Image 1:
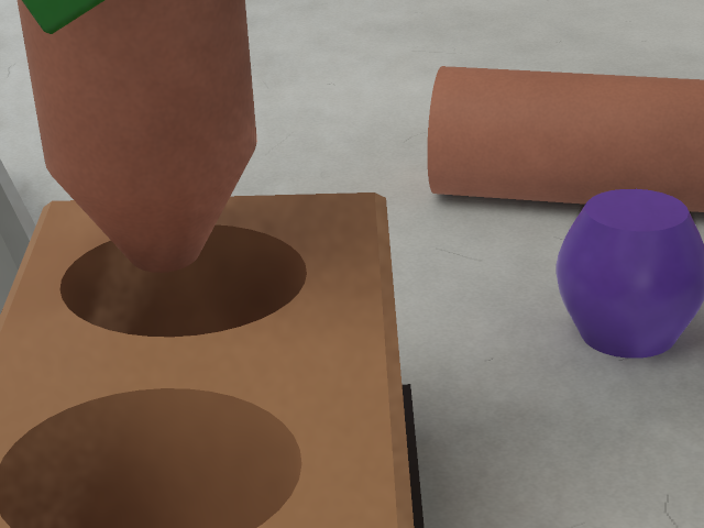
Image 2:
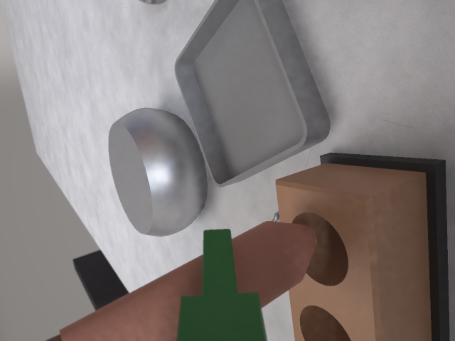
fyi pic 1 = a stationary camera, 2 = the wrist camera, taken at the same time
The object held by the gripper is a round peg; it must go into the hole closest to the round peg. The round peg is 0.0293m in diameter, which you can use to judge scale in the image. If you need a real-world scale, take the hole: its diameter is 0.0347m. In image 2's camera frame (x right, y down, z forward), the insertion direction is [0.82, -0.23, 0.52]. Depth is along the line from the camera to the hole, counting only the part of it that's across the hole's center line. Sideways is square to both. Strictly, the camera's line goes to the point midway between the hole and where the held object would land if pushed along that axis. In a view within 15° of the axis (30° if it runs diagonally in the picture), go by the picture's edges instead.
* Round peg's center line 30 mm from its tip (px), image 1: (140, 64)
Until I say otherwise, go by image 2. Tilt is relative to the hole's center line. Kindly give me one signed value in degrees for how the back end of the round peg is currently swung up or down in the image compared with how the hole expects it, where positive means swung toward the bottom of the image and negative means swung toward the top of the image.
+5°
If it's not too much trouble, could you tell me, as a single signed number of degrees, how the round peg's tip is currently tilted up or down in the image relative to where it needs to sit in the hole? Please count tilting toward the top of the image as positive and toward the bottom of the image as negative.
+5°
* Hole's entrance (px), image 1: (184, 276)
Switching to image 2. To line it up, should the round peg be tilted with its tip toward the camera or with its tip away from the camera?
Tilt it 4° with its tip away from the camera.
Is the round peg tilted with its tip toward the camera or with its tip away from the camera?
It's tilted 4° with its tip toward the camera.
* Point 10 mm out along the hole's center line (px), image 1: (178, 212)
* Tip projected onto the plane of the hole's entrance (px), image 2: (309, 234)
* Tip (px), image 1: (165, 253)
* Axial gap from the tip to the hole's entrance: 1 mm
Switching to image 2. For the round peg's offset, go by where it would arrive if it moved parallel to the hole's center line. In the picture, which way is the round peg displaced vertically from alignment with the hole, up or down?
Up
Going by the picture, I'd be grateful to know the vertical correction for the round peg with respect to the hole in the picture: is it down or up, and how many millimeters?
Down, 7 mm
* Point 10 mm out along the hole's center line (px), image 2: (300, 257)
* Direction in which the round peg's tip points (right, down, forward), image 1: [0.04, 0.84, 0.54]
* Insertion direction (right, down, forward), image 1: [0.02, 0.89, 0.45]
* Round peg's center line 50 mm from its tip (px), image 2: (218, 289)
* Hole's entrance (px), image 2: (316, 249)
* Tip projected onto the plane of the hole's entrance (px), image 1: (165, 257)
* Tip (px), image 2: (308, 235)
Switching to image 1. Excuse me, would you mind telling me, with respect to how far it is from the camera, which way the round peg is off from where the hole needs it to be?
Too far from the camera
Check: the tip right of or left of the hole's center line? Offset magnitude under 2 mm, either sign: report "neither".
Left
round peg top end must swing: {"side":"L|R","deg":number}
{"side":"R","deg":2}
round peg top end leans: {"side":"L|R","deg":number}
{"side":"L","deg":2}
